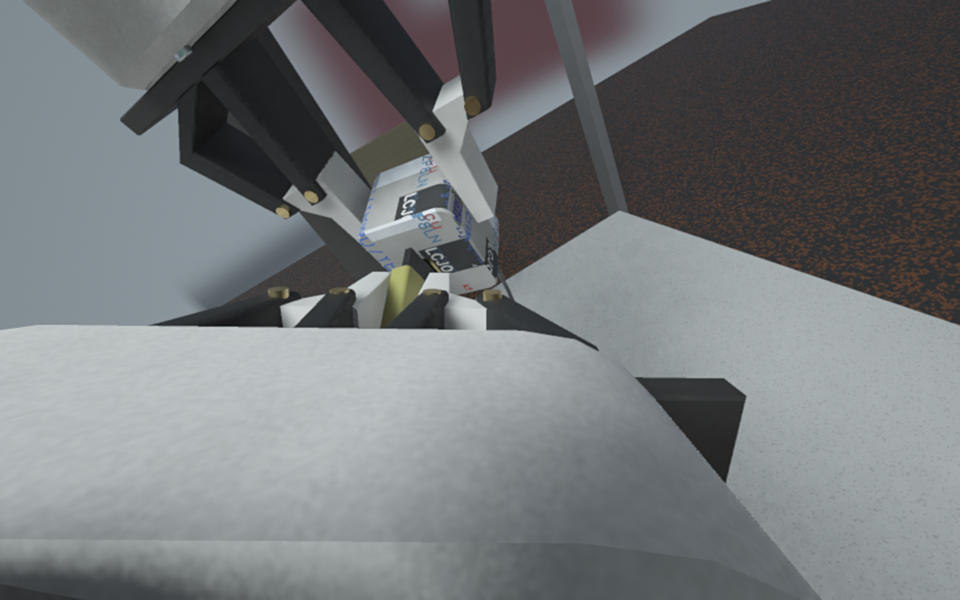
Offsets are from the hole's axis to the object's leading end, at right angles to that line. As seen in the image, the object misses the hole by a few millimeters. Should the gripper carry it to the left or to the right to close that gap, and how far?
To the right, 6 mm

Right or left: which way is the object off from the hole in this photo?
It's off to the left.

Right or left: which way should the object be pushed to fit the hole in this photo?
It should be pushed to the right.

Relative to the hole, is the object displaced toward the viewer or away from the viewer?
Toward the viewer
